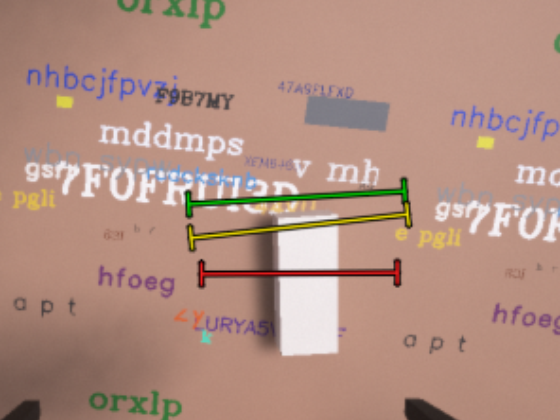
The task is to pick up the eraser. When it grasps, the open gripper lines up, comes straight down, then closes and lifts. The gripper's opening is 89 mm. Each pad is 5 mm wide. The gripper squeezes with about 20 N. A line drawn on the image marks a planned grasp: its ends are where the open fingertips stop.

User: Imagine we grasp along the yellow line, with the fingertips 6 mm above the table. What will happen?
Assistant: It's held firmly, and lifts cleanly.
